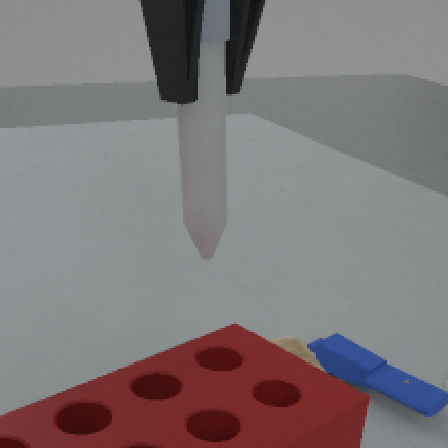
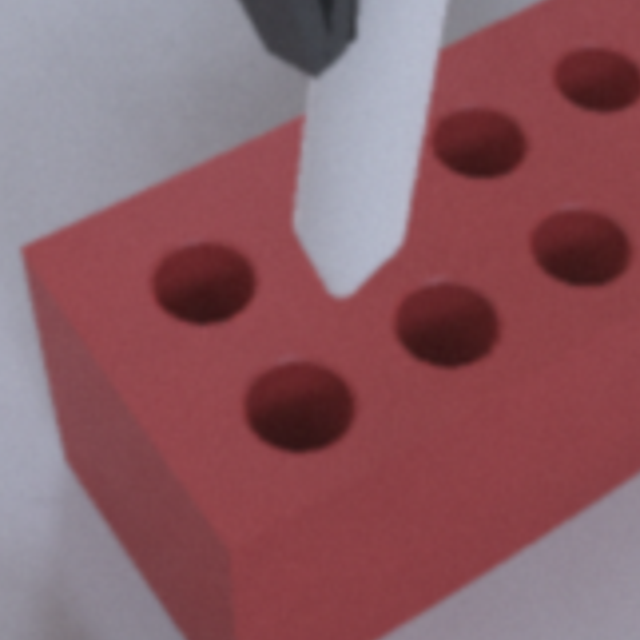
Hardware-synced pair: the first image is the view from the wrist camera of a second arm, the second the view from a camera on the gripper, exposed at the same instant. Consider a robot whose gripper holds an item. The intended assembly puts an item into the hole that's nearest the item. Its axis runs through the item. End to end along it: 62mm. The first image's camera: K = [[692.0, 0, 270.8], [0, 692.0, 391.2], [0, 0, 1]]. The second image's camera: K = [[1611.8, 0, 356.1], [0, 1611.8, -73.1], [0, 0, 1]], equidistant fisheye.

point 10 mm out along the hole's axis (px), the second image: [300, 360]
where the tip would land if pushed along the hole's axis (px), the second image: [334, 427]
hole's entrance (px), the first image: [220, 357]
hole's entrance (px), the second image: [299, 403]
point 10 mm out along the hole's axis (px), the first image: [221, 327]
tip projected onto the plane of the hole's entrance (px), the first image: [203, 352]
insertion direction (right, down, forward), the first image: [-0.08, 0.83, 0.55]
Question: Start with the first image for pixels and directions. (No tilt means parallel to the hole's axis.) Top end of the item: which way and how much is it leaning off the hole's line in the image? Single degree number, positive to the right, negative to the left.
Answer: -3°
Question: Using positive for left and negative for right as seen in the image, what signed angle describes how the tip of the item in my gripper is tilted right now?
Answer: -3°
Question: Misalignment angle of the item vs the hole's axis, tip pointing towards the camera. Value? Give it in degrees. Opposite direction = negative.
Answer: -3
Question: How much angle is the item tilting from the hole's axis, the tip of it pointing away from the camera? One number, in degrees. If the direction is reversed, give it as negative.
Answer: 3
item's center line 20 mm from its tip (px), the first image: [204, 185]
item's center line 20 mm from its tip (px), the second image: [358, 162]
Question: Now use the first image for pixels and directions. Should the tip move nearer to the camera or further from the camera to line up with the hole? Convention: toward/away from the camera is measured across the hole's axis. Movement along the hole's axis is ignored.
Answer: nearer
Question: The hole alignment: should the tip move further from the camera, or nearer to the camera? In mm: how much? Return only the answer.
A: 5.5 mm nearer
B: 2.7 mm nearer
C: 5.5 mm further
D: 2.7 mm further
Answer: B
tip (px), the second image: [340, 286]
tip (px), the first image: [206, 257]
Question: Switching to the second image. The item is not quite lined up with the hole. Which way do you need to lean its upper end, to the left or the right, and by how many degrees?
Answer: To the left, 4°
